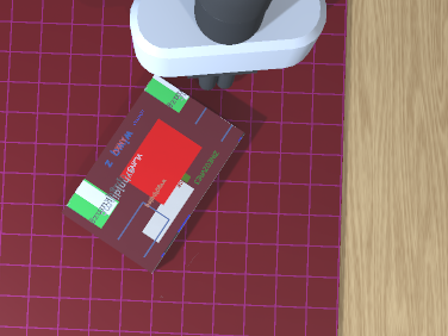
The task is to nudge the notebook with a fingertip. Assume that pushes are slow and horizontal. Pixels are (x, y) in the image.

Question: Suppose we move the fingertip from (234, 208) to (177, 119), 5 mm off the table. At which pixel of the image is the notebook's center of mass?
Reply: (153, 173)

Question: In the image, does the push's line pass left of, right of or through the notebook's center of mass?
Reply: Right of it

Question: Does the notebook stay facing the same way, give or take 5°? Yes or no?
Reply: No
